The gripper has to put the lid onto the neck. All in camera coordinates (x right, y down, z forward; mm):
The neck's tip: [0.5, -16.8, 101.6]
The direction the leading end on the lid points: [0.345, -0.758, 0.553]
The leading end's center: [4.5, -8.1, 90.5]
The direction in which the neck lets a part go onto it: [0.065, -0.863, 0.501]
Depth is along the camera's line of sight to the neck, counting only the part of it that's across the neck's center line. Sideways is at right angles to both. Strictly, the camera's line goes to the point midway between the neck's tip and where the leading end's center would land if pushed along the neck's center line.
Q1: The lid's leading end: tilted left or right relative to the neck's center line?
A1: Right
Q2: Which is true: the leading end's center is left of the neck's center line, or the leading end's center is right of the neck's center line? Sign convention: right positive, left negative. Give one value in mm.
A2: 5
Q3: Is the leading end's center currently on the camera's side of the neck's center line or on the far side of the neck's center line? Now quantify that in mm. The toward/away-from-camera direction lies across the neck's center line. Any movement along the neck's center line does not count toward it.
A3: Camera's side, 5 mm
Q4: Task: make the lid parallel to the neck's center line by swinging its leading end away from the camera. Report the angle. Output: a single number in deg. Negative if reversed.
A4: -6
